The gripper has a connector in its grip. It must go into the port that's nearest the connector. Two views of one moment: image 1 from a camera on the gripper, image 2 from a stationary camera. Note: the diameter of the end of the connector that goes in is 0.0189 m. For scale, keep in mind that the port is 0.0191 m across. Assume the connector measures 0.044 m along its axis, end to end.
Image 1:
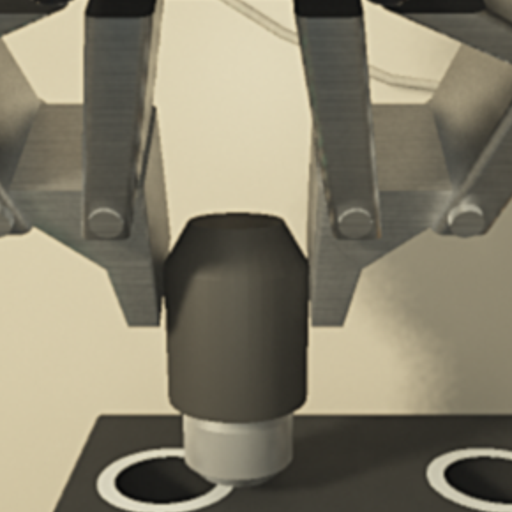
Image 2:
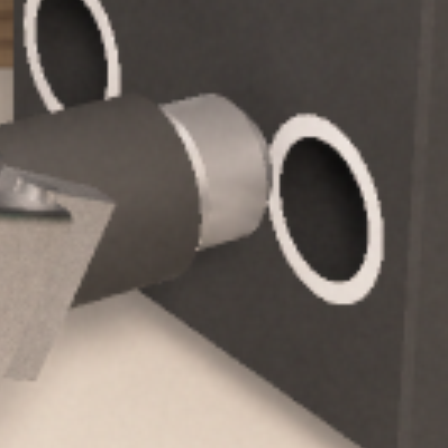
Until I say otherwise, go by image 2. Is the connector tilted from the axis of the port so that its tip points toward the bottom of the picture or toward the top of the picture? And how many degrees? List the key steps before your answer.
Tip at [243, 160]
10 mm back along its center line: [175, 179]
If it were straight, that would be at [175, 179]
The difference has a component of 0.0 px toward the bottom of the picture
At about 7.92 px/mm, that's 0.0 / 7.92 = 0.0 mm
Its back end leans asin(0.0 / 10) = 0° that way
So: 0 deg
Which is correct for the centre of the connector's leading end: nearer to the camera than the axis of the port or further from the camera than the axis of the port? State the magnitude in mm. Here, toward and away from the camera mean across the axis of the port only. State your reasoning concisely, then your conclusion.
Image 2: tip at [243, 160], port at [323, 209]
Image 1: tip at [238, 469], port at [167, 478]
Let g be the gap along the axis, d the offset away from image 2's camera, and s the offset downward in image 2
s ≈ -8.8 mm
In image 2 it looks 7.9 mm out along the axis: 0.85 g + 0.53 d + 0.01 s = 7.9
In image 1 it looks 12.6 mm across the axis (right is positive): 0.92 d - 0.4 s = 12.6
Solving: g = 3.2 mm, d = 9.9 mm
So: further, 9.9 mm
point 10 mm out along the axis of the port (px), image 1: [165, 428]
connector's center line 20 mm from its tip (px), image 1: [237, 362]
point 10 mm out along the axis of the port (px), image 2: [256, 229]
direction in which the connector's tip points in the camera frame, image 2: [0.69, -0.18, 0.70]
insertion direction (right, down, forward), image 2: [0.69, -0.18, 0.70]
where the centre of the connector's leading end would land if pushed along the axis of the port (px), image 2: [264, 154]
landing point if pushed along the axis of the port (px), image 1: [239, 485]
